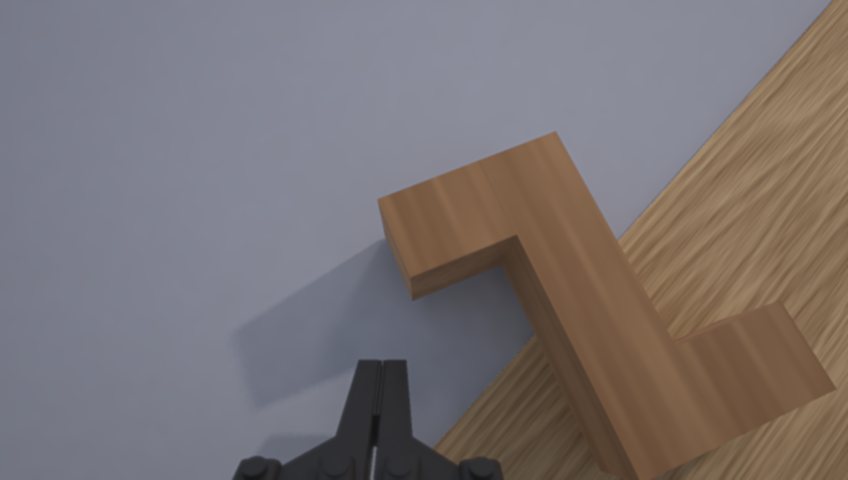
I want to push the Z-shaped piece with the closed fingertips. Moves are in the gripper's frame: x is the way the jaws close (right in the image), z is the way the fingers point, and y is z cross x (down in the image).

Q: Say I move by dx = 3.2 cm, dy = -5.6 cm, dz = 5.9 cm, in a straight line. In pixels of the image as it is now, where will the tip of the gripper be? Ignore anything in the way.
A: (496, 105)

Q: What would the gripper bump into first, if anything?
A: The Z-shaped piece

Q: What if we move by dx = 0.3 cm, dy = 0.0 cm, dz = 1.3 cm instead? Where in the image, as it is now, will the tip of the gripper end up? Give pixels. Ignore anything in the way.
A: (396, 344)
